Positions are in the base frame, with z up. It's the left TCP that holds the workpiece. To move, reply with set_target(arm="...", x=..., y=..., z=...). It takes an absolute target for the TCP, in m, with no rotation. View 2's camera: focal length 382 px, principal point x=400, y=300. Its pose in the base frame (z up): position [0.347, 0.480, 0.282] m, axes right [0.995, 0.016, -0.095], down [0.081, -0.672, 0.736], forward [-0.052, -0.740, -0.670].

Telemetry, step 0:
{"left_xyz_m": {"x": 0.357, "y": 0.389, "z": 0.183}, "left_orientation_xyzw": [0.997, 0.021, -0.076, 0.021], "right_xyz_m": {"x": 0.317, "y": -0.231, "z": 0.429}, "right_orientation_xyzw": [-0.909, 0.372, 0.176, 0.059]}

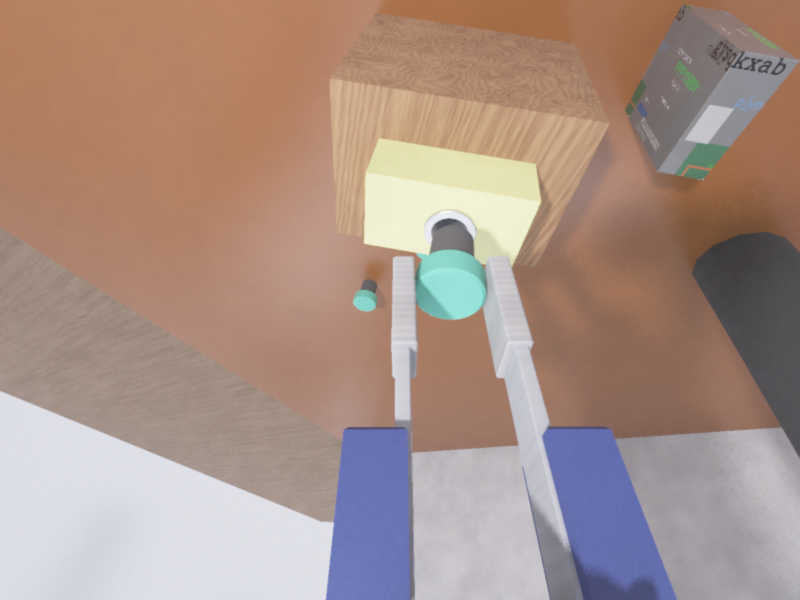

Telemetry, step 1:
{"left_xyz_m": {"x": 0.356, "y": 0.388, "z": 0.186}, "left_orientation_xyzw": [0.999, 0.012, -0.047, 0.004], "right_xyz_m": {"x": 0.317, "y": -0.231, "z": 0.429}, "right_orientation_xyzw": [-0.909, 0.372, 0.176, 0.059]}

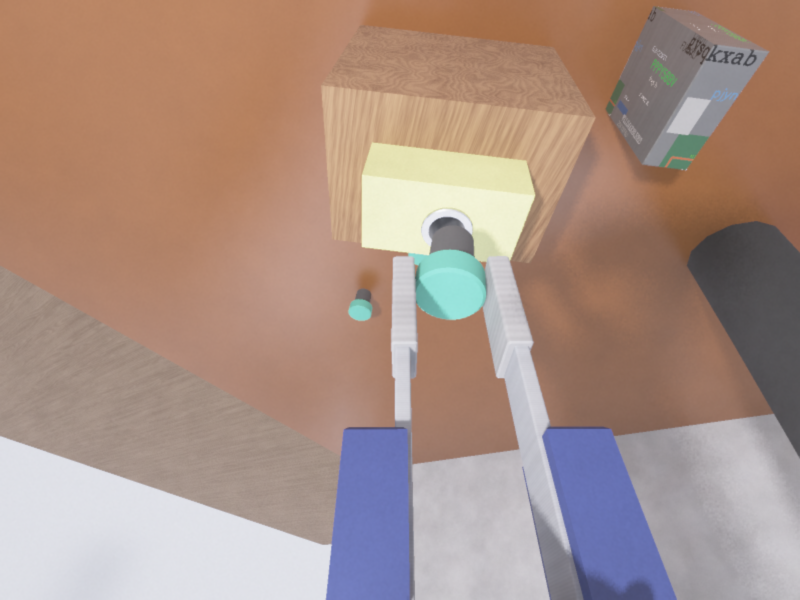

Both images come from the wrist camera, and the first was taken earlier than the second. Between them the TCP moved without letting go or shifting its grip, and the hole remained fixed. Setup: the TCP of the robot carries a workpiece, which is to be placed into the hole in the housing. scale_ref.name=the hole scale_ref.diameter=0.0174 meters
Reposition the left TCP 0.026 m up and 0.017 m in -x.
set_target(arm="left", x=0.339, y=0.388, z=0.212)
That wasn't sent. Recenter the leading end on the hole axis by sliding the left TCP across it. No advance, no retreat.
set_target(arm="left", x=0.355, y=0.371, z=0.186)
